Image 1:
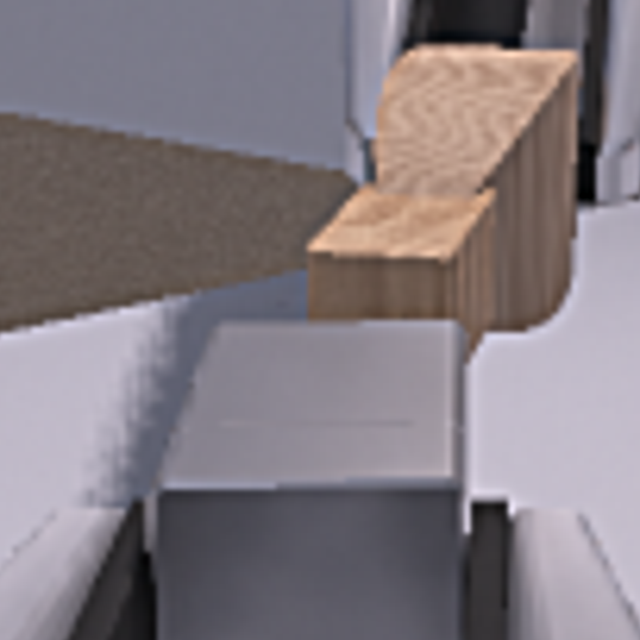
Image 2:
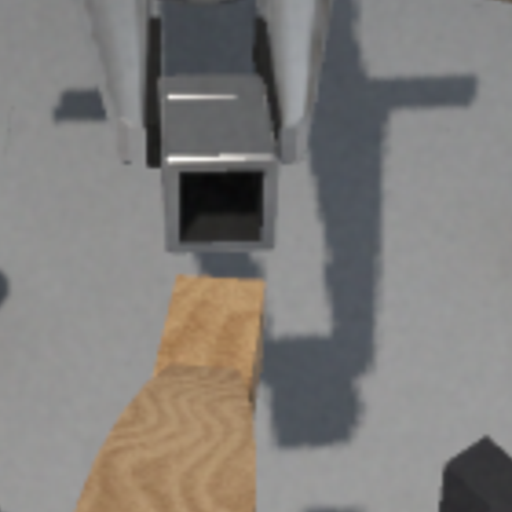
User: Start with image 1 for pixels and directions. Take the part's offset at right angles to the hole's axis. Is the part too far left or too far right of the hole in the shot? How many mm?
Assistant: Right, 1.4 mm

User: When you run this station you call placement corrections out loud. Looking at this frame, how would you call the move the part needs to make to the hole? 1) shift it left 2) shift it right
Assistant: 1

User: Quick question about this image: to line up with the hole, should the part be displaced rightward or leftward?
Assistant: It should be displaced leftward.

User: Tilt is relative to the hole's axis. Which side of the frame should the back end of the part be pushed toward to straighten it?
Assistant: Left

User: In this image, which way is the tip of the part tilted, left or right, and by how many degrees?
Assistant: Left, 11 degrees

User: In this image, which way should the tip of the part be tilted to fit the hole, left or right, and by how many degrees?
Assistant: Right, 11 degrees
